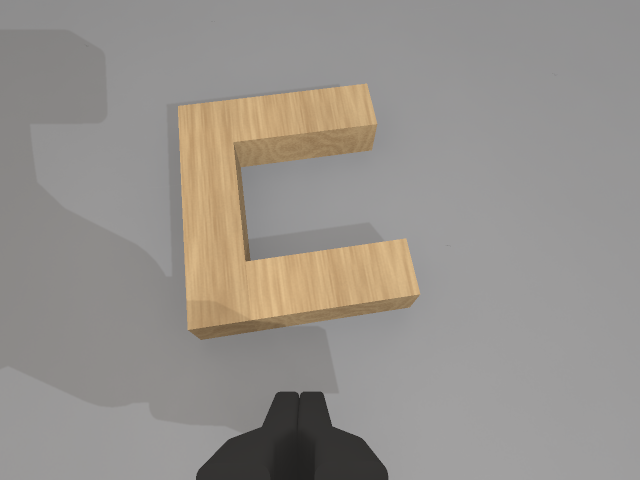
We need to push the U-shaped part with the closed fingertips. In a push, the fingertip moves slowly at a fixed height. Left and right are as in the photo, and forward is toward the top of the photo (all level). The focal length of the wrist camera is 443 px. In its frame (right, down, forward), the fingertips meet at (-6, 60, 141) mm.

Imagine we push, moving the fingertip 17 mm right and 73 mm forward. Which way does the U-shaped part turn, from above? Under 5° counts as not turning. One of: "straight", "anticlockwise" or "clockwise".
anticlockwise

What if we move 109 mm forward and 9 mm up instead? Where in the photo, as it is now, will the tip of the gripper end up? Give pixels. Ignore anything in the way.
(303, 128)

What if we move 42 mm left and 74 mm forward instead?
(193, 218)
